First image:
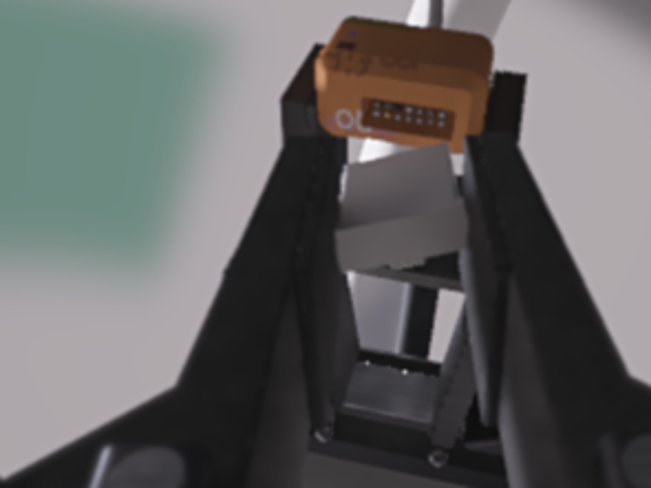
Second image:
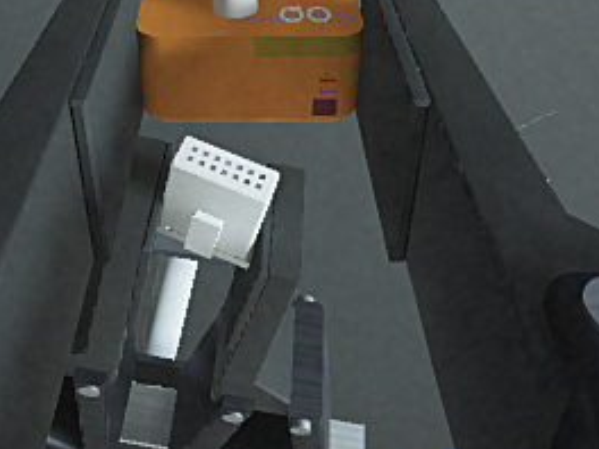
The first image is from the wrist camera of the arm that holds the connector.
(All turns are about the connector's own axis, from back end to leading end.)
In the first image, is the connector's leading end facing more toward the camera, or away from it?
Away
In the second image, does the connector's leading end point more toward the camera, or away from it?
Toward
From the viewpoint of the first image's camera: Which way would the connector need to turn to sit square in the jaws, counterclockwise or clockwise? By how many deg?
Clockwise, 13°
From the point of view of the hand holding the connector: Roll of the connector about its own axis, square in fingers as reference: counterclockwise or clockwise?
Counterclockwise
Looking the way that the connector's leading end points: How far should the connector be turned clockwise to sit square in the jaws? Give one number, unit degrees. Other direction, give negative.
13
